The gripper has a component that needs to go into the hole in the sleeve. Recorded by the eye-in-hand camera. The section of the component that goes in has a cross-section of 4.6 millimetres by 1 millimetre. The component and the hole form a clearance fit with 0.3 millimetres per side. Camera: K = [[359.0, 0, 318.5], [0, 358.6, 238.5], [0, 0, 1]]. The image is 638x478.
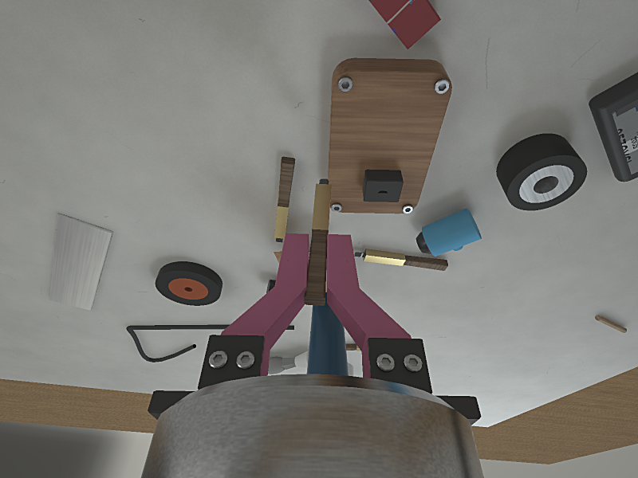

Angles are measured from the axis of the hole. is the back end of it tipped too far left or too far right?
left
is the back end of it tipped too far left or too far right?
left
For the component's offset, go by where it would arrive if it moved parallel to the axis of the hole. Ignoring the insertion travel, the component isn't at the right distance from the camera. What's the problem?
It's too close to the camera.
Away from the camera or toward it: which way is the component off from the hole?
toward
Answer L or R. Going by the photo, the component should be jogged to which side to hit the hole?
R
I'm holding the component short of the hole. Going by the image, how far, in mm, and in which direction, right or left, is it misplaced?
29 mm, left
